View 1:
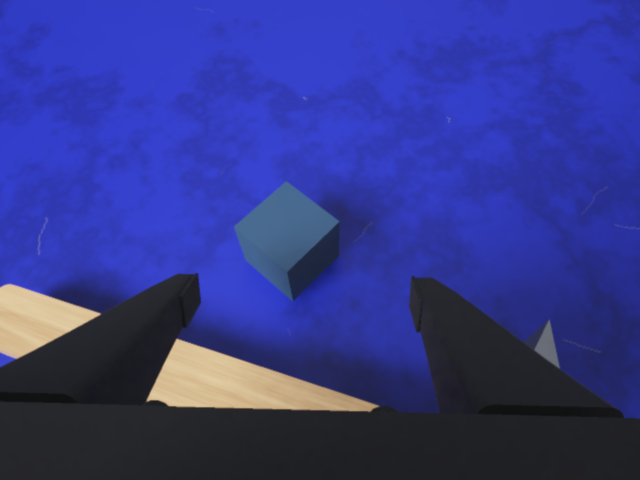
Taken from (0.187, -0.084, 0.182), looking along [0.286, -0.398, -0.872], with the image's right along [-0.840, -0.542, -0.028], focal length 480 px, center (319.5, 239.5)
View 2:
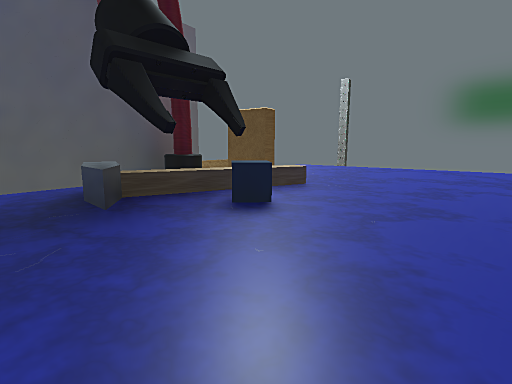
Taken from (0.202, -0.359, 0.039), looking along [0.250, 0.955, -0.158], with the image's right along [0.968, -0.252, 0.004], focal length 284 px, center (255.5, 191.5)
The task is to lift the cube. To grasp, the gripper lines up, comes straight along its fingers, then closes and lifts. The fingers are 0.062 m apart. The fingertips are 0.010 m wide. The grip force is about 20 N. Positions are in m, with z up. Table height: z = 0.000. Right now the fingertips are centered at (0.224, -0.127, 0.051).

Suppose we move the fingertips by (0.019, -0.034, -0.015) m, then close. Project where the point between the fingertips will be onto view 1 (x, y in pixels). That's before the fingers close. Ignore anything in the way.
(315, 208)

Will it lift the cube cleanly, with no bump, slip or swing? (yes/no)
no

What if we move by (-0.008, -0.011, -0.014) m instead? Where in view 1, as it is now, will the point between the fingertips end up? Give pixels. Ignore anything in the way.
(344, 291)

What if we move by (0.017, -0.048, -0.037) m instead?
(339, 214)

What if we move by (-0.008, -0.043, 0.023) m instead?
(407, 151)
